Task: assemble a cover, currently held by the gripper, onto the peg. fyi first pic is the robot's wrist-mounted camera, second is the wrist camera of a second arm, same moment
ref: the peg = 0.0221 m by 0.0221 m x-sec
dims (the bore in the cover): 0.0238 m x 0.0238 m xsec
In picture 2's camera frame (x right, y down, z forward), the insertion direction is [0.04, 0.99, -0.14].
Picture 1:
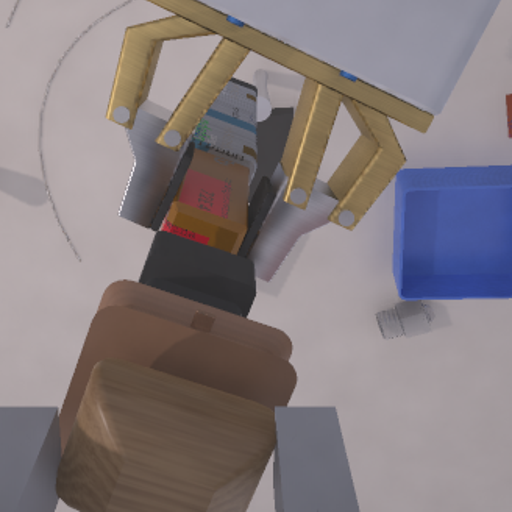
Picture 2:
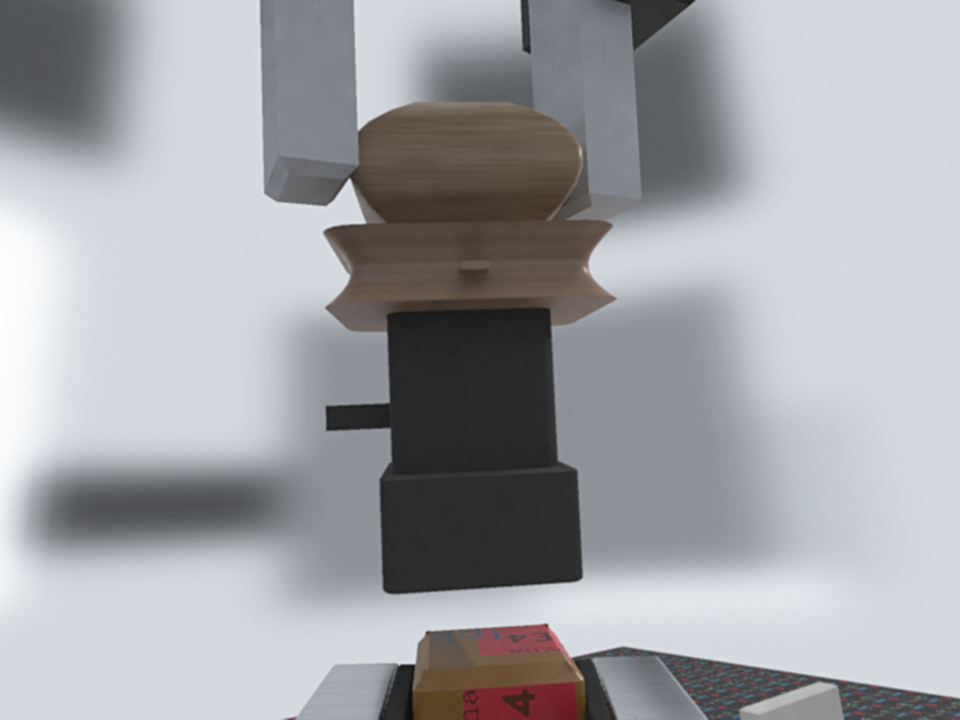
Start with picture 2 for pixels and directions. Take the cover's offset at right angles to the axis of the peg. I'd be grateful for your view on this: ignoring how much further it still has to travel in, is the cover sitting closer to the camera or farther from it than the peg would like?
farther

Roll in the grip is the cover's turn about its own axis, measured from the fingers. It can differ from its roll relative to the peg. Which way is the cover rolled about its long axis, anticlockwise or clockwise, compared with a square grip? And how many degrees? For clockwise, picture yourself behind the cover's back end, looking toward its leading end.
Clockwise, 20°

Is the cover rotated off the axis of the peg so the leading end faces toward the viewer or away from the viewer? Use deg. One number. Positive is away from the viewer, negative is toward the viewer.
5

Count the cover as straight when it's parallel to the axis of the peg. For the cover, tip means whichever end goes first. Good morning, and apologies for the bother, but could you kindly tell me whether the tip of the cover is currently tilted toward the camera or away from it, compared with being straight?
Away
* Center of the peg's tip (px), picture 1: (197, 249)
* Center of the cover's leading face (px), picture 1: (190, 289)
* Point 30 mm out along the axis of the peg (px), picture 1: (185, 311)
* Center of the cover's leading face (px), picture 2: (477, 563)
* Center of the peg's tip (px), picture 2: (492, 644)
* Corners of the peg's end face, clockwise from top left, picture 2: (425, 630), (547, 622), (572, 661), (422, 671)
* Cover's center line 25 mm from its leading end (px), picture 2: (470, 402)
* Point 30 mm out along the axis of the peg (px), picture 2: (483, 434)
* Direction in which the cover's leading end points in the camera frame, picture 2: [0.04, 1.00, -0.06]
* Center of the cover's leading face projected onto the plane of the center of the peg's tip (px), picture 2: (480, 632)
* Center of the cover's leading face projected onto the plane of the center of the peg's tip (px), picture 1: (194, 270)
